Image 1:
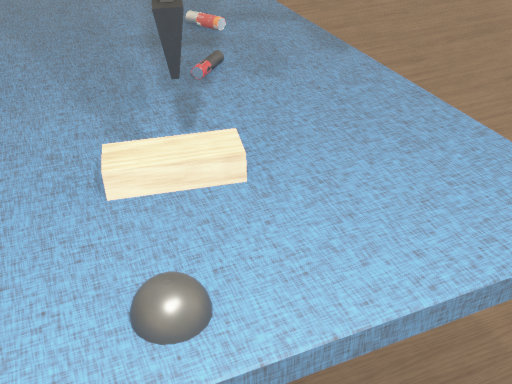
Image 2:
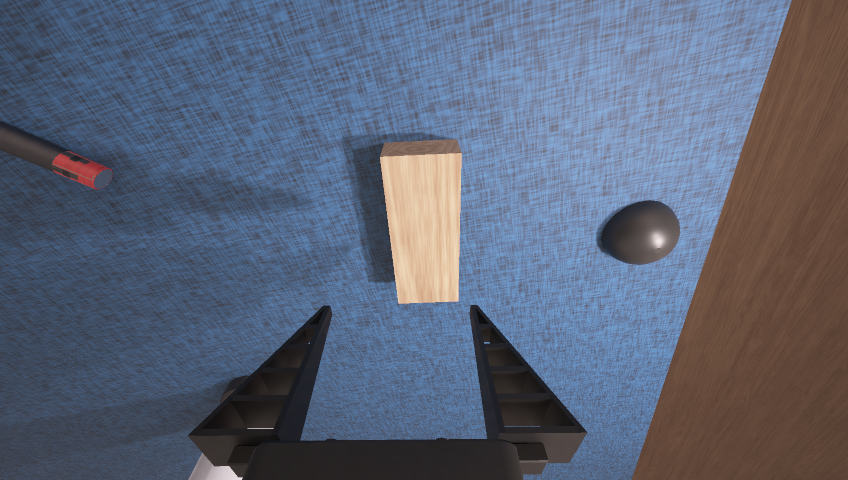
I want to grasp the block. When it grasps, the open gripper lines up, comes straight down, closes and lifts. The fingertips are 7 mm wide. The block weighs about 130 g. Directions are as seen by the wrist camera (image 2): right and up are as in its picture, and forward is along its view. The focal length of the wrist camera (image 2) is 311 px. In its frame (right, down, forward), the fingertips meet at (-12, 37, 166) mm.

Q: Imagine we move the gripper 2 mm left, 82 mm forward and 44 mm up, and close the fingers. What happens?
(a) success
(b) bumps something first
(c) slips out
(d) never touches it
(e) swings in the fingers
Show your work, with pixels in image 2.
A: Open fingertips: (359, 231) and (452, 231)
Their height above the table: 21 mm
Way in: a finger hits the block at (453, 242).
Answer: b
